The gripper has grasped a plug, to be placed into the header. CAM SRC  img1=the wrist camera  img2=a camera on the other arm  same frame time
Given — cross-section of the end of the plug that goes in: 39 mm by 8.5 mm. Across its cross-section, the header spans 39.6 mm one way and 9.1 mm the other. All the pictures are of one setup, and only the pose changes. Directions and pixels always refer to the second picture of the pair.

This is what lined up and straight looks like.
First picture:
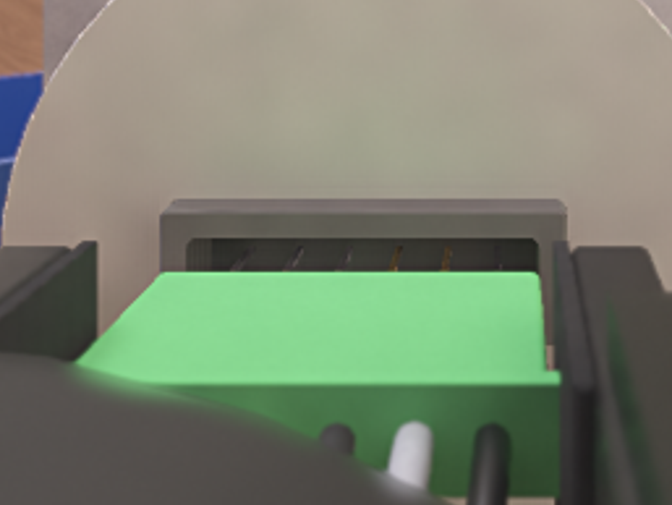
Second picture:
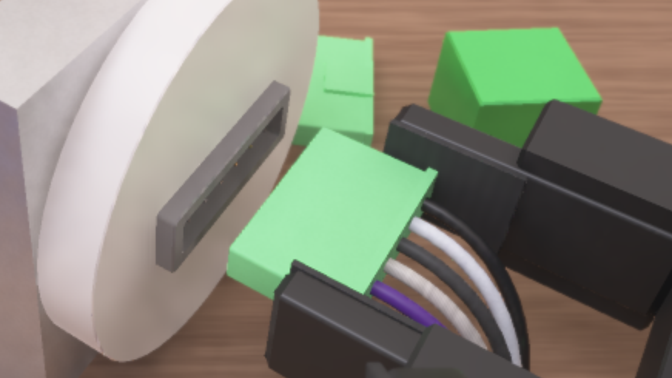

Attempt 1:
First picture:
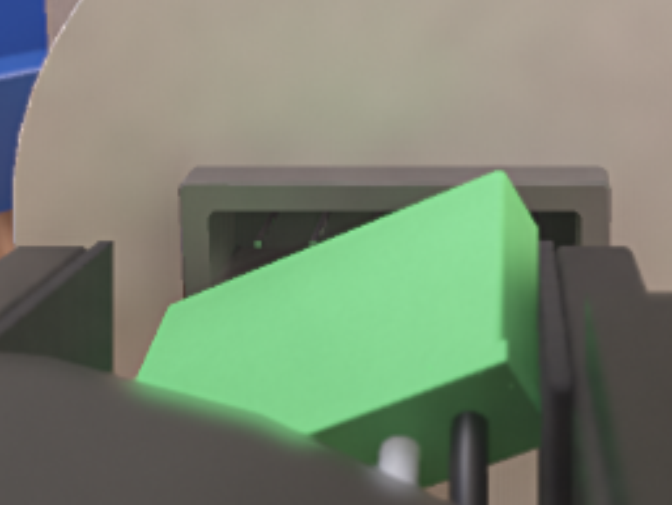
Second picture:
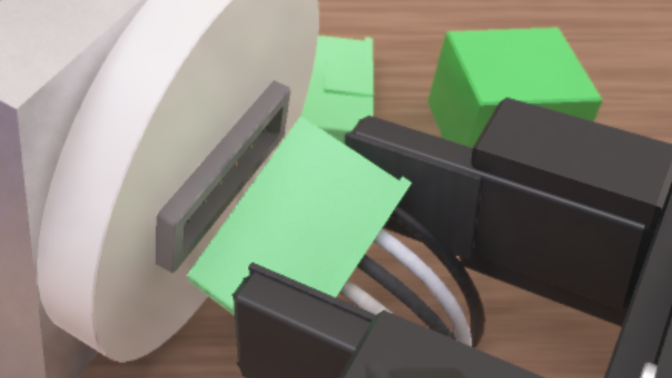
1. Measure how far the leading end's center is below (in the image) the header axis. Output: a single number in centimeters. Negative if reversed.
0.30

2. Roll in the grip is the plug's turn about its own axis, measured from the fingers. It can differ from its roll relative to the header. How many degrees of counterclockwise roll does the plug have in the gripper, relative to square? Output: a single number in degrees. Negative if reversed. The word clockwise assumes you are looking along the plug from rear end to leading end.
26

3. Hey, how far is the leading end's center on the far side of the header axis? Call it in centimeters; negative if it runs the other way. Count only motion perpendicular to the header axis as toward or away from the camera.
-0.28

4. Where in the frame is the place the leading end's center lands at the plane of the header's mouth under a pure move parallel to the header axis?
(225, 187)

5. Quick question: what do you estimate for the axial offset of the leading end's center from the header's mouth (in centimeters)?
0.45 cm
